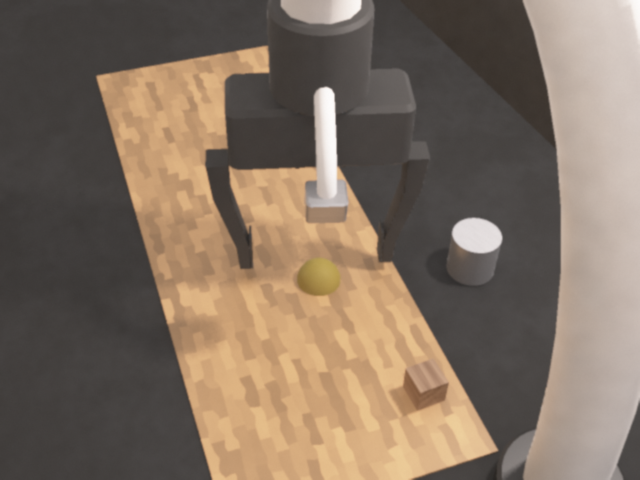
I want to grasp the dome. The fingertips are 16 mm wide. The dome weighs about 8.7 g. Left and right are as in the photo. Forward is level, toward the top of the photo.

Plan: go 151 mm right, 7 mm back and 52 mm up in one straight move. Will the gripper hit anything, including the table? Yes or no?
Yes
